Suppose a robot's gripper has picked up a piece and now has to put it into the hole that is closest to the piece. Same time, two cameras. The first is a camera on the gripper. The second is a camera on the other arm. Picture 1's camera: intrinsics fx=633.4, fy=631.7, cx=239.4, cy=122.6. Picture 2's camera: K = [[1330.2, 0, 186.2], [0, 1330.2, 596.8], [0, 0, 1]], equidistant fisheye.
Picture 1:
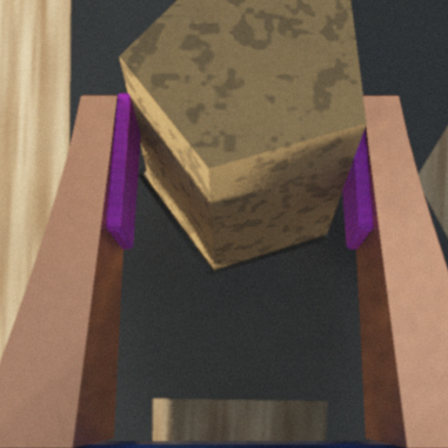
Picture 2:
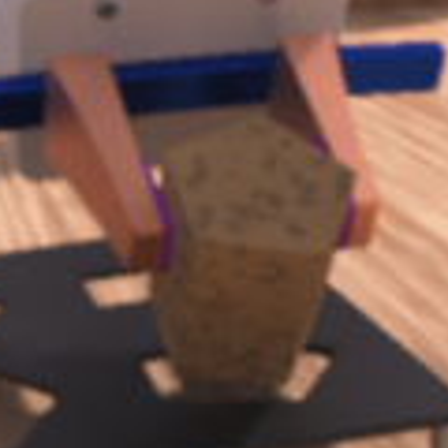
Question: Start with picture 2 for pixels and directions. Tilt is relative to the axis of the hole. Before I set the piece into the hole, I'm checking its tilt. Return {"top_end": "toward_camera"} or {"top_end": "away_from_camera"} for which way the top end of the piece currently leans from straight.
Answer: {"top_end": "toward_camera"}

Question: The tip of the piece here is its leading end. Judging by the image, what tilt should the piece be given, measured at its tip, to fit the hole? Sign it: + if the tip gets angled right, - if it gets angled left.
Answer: 9°

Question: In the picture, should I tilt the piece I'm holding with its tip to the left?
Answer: No

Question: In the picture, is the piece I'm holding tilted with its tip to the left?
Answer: Yes
